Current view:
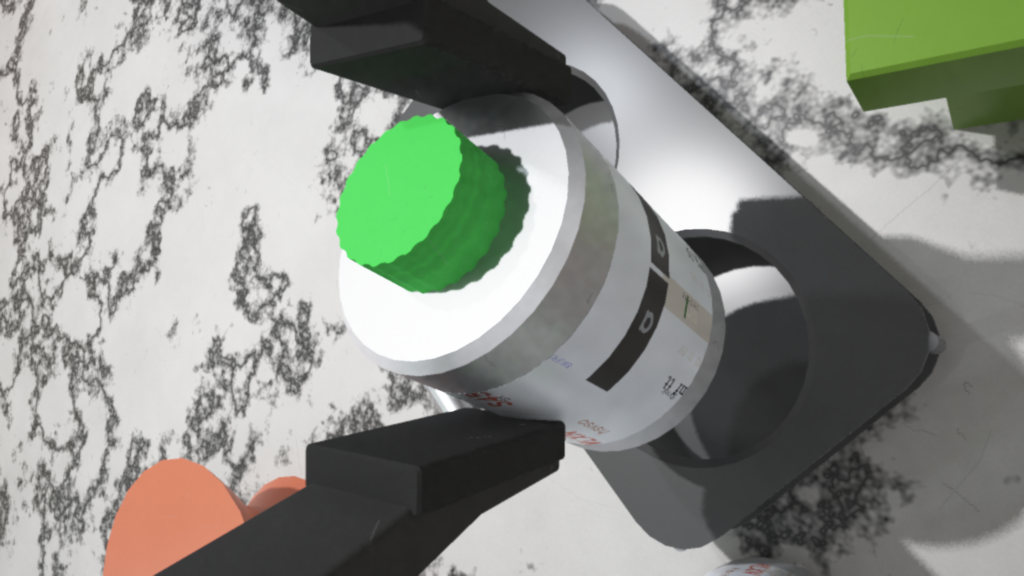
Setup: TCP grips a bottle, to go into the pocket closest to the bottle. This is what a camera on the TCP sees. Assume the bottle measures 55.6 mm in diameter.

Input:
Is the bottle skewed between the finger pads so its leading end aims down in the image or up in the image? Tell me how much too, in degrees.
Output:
22 degrees down

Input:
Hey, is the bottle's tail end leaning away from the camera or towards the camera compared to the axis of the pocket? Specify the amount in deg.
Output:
3 degrees away

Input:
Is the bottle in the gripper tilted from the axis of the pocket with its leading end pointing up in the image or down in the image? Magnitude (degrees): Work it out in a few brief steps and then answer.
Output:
Leading end at (617, 339)
50 mm back along its center line: (498, 258)
If it were straight, that would be at (497, 328)
The difference has a component of 70.4 px up in the image
At about 5.22 px/mm, that's 70.4 / 5.22 = 13.5 mm
Its tail end leans asin(13.5 / 50) = 16° that way, so its leading end points down in the image
Answer: 16 degrees down

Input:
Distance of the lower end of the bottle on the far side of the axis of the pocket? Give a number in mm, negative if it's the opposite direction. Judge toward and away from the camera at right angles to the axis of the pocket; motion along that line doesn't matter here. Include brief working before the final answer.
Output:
Leading end at (617, 339), pocket at (689, 346)
Gap along the axis ≈ 33.0 mm
Pushed straight in, it lands at (670, 344)
Its miss has a component of 19.5 px away from the camera
Scale that way ≈ 3.39 px/mm
Offset = 19.5 / 3.39 = 5.8 mm
Answer: 5.8

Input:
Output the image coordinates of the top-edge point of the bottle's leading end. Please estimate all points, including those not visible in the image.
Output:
(639, 243)

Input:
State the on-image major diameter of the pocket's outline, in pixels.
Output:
225

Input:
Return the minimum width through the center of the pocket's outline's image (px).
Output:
215

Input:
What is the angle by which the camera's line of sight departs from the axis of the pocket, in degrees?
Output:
21

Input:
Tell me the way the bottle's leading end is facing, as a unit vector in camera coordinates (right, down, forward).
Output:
[0.56, 0.37, 0.74]
